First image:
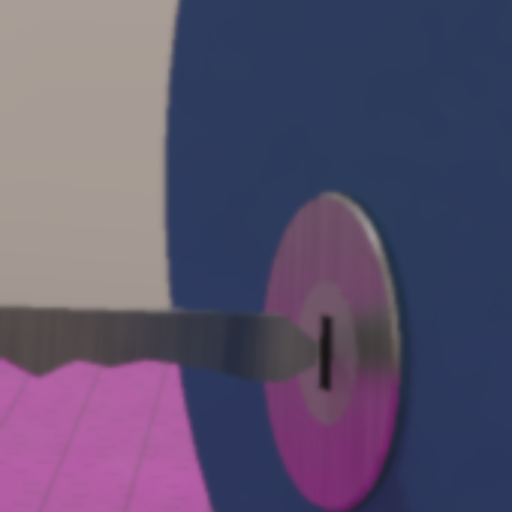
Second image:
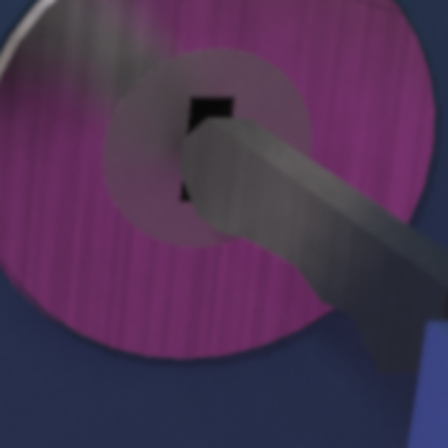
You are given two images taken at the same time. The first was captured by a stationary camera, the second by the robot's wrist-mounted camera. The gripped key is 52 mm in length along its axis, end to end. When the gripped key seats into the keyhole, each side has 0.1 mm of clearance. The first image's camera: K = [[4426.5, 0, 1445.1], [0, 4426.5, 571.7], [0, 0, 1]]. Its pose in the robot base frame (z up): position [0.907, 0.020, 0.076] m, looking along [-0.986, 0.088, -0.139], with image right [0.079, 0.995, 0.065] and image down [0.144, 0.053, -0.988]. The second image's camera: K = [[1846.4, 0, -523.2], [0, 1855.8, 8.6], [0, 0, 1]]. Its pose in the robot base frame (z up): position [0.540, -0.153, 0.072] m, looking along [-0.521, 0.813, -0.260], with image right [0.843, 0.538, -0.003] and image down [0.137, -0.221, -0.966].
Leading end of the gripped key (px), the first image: [311, 352]
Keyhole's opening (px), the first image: [326, 352]
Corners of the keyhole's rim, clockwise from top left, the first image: [321, 313], [333, 316], [331, 392], [318, 388]
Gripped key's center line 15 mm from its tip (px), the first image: [143, 346]
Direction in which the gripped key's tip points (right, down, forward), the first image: [0.78, 0.00, 0.62]
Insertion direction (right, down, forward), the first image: [0.79, -0.03, 0.62]
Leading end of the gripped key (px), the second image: [201, 156]
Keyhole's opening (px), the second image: [206, 149]
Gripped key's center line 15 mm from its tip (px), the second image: [320, 246]
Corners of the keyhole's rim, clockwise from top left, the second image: [190, 96], [234, 96], [223, 201], [179, 201]
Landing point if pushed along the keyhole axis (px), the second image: [194, 150]
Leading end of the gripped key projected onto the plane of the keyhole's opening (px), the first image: [322, 352]
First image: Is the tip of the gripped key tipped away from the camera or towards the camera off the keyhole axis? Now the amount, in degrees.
0 degrees
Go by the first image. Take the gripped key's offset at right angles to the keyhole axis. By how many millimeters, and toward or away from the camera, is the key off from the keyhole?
0.7 mm away from the camera.
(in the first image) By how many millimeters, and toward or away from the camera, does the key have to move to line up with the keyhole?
0.7 mm toward the camera.
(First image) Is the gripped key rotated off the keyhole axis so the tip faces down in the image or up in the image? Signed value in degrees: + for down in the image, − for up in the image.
2
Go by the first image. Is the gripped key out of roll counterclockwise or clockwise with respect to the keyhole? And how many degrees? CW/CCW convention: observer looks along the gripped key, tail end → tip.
1 degree clockwise
